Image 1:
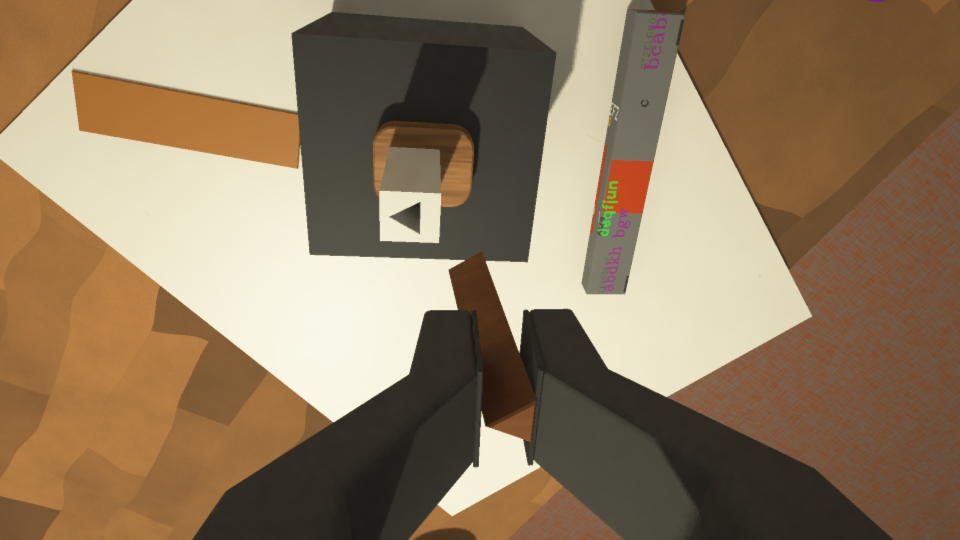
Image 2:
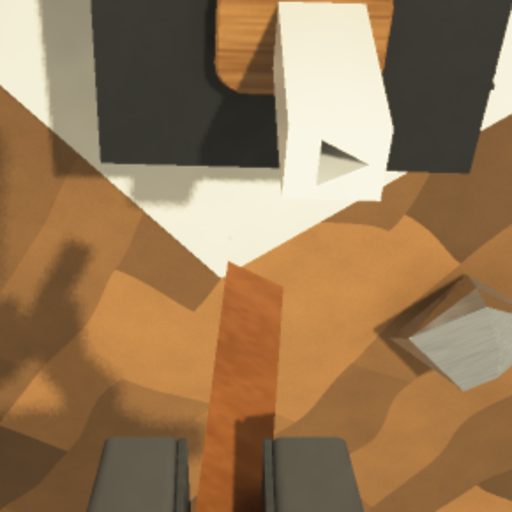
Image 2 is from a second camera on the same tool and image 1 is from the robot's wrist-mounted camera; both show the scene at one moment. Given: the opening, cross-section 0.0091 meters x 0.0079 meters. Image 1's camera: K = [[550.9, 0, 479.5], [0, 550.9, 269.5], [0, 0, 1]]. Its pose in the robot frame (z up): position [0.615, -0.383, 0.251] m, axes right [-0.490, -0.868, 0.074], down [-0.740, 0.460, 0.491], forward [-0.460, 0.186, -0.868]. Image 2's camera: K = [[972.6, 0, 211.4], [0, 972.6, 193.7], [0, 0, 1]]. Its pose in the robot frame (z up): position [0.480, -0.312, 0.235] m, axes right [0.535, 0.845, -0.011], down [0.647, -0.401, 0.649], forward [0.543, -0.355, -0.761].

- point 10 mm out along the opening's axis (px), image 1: (408, 234)
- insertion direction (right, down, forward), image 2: [0.01, -0.65, 0.76]
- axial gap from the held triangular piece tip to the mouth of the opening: 26 mm
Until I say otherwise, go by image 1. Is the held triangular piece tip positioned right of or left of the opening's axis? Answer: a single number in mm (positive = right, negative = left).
+14
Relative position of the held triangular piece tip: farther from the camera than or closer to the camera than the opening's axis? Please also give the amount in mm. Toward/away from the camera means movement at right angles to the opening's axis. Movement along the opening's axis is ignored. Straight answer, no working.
1 mm farther
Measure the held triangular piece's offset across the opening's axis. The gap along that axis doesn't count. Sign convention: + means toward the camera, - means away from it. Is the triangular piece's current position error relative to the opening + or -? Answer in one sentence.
The error is -.
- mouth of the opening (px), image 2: (335, 164)
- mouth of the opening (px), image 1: (410, 217)
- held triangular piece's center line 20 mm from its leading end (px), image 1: (485, 318)
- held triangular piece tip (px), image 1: (470, 267)
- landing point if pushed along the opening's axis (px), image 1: (464, 219)
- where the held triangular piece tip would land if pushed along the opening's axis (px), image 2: (243, 162)
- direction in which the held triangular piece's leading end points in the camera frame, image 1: [-0.16, -0.49, 0.86]
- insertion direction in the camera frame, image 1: [-0.07, -0.49, 0.87]
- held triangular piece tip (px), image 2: (246, 282)
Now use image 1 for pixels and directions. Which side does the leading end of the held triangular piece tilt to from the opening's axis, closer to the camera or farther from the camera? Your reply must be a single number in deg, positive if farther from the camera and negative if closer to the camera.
0
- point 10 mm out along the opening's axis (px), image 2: (341, 207)
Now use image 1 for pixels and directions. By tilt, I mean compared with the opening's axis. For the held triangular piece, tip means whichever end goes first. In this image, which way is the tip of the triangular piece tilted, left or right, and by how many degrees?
Left, 5 degrees
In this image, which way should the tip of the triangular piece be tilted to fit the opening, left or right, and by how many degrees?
Right, 5 degrees
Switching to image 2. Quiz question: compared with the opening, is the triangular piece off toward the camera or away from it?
Toward it
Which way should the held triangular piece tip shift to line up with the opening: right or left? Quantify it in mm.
14 mm right
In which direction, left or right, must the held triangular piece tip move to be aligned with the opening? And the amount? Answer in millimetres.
14 mm right
